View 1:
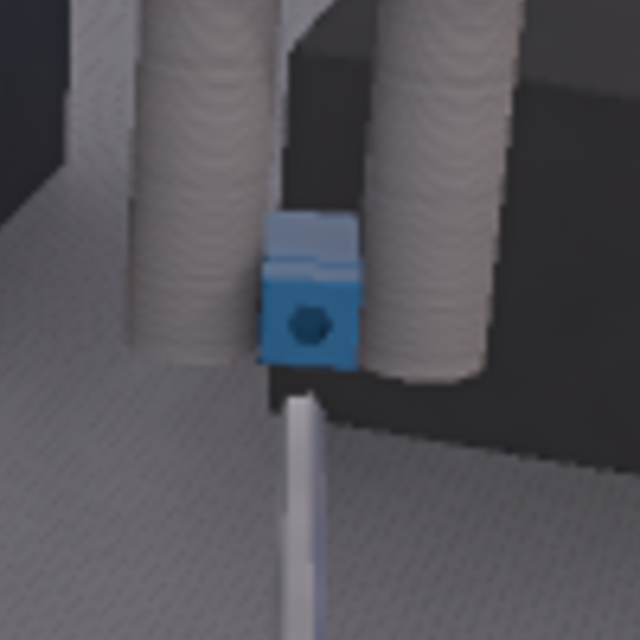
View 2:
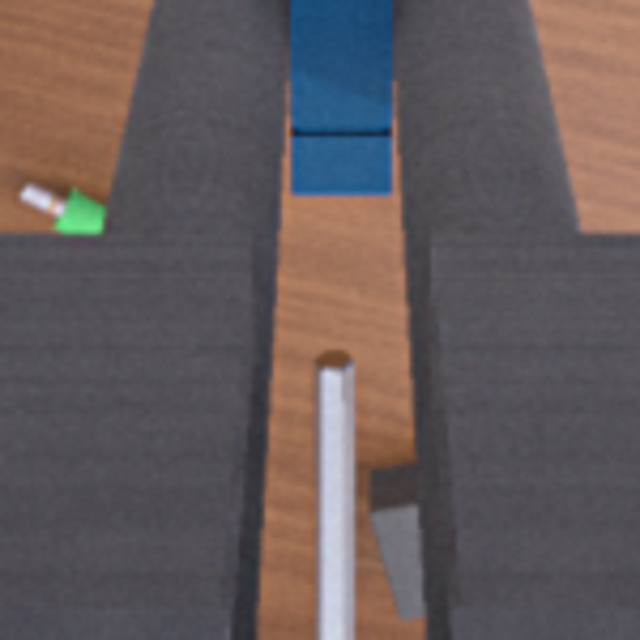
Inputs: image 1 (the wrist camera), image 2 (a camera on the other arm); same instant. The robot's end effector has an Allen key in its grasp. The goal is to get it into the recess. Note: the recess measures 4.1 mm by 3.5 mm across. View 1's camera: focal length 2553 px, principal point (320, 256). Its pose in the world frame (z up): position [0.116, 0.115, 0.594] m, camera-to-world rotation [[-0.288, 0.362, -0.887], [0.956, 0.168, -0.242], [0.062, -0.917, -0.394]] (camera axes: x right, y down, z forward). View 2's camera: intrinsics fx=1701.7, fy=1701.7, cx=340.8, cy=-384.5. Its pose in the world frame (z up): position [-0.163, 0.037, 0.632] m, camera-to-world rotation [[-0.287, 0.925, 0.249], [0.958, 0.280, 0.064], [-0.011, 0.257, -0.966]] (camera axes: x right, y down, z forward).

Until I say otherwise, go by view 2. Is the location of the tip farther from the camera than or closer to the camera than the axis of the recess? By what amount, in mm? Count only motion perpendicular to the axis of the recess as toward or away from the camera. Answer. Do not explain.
farther, 2 mm
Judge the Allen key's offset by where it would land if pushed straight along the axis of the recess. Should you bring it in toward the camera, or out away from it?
In toward the camera
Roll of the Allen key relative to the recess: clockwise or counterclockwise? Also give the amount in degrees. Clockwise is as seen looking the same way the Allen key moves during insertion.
Can't tell exactly from this view: somewhere between 13.0 degrees clockwise and 24.0 degrees counterclockwise. I'd look again from closer, or from another side.
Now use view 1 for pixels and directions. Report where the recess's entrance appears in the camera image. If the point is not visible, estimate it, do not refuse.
(309, 325)
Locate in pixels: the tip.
(301, 412)
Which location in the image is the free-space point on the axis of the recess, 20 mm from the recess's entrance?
(310, 401)
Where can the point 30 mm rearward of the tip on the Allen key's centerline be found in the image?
(300, 579)
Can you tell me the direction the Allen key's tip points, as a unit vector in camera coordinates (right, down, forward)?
[0.00, -0.33, 0.94]
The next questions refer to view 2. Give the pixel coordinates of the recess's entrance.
(341, 176)
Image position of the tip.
(334, 359)
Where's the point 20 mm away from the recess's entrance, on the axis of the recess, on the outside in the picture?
(341, 388)
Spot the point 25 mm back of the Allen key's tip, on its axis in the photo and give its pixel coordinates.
(334, 600)
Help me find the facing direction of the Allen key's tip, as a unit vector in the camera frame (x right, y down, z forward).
[0.00, -0.98, -0.19]
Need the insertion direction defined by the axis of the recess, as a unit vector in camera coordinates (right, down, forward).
[0.00, -0.99, -0.14]
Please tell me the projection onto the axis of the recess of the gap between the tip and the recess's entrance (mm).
18 mm
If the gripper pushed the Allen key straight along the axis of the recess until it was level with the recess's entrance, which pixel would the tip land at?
(334, 167)
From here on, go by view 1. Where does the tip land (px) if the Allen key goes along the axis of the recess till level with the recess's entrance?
(301, 342)
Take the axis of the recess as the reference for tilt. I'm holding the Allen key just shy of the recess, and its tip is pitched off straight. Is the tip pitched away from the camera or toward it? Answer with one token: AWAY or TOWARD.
TOWARD
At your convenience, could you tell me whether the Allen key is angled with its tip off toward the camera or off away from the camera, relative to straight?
Toward
